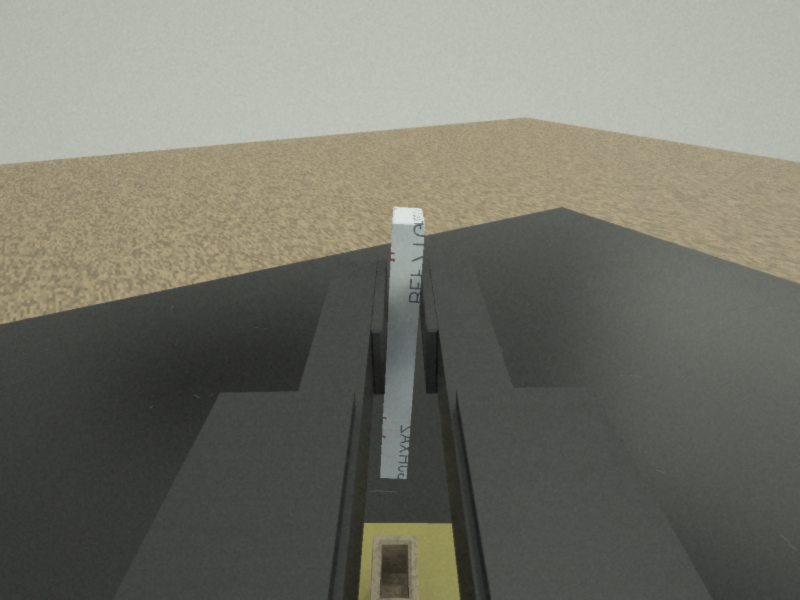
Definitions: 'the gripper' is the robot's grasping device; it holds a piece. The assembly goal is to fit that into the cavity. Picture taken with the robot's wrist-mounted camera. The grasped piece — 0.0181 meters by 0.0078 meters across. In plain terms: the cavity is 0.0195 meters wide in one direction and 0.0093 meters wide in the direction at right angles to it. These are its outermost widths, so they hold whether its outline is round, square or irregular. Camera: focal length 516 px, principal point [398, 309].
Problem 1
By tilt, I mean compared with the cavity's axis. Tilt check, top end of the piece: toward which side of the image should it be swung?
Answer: Left
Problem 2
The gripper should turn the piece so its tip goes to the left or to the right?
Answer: So the tip goes to the right.
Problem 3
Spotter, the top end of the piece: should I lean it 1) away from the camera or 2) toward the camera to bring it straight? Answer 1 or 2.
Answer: 2
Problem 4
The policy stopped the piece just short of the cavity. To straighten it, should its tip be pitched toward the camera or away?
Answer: Its tip should be pitched away from the camera.
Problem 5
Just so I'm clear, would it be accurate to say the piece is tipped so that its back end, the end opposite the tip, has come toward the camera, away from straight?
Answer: No
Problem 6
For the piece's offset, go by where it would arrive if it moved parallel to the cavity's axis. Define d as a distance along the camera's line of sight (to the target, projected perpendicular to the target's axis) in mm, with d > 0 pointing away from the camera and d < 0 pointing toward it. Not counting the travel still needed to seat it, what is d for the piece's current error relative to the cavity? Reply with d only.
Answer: 10.2
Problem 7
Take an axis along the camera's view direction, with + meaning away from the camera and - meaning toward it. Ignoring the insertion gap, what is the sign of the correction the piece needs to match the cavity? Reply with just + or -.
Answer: -
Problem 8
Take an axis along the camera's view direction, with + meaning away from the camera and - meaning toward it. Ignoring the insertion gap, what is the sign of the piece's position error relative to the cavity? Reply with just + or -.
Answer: +
